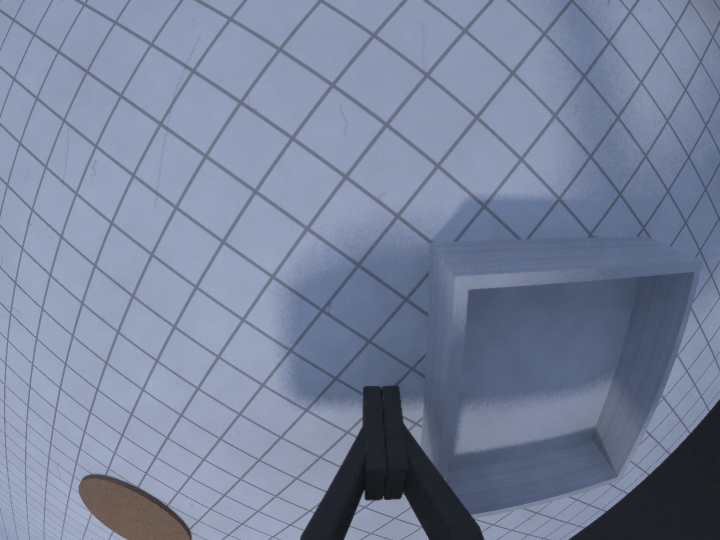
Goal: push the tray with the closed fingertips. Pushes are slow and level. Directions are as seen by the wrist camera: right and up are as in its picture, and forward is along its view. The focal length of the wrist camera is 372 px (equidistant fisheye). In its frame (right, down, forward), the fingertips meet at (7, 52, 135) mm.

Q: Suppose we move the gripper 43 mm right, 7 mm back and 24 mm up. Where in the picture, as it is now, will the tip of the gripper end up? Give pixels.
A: (499, 346)

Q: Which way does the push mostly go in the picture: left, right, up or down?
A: right

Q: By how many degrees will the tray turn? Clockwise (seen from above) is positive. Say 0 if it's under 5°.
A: 10
